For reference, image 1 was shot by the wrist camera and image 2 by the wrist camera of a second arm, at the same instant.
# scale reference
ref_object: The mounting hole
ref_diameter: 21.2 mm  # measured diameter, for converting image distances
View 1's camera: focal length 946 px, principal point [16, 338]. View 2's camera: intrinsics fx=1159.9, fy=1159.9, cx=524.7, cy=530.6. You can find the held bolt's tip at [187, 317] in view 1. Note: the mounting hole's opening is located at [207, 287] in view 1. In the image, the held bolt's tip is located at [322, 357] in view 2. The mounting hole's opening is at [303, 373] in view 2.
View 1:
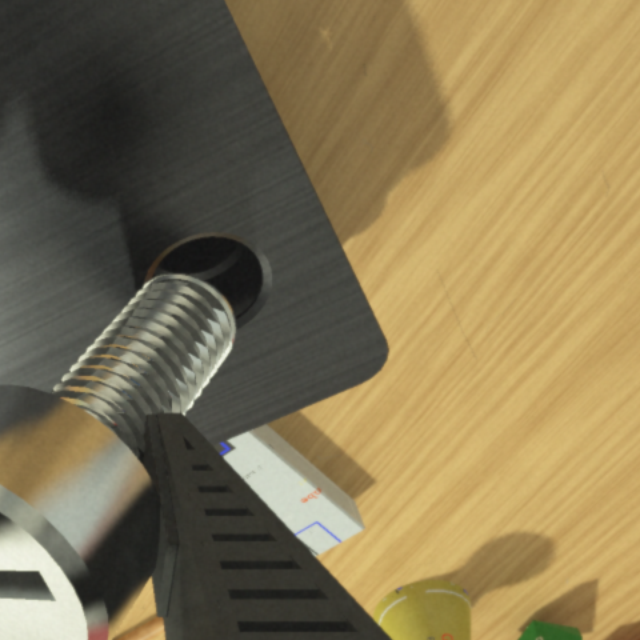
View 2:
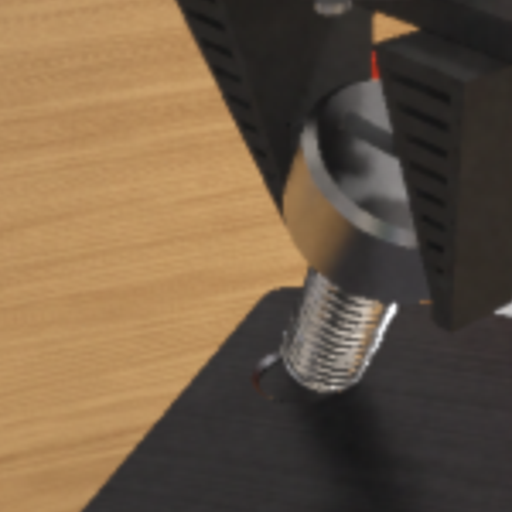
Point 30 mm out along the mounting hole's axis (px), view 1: [237, 390]
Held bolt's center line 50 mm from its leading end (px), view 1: [54, 485]
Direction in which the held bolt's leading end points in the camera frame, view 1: [0.52, -0.52, 0.68]
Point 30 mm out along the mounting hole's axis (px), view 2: [285, 259]
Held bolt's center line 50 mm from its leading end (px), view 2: [378, 226]
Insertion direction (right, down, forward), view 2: [0.00, 0.75, 0.66]
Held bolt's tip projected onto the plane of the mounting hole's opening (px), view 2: [324, 375]
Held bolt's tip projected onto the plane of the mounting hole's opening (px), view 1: [184, 302]
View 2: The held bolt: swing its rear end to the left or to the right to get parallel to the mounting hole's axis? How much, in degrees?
Left, 16°
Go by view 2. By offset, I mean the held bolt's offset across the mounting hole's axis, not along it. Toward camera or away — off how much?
1.7 mm toward the camera.
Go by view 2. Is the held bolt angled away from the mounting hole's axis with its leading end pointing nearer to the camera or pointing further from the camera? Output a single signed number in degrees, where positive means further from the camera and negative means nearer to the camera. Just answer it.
27
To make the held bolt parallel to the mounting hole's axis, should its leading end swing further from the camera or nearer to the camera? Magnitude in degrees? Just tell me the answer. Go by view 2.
Nearer, 27°
